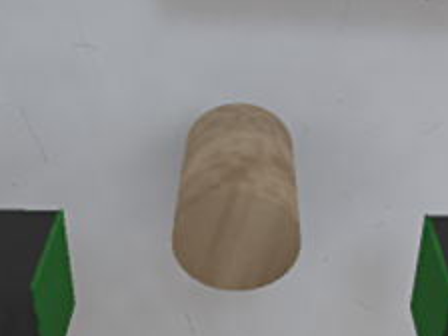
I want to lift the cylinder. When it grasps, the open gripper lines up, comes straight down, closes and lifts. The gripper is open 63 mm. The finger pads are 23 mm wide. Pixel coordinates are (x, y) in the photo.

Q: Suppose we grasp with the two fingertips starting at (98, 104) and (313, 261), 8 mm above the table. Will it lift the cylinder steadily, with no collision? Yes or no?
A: Yes
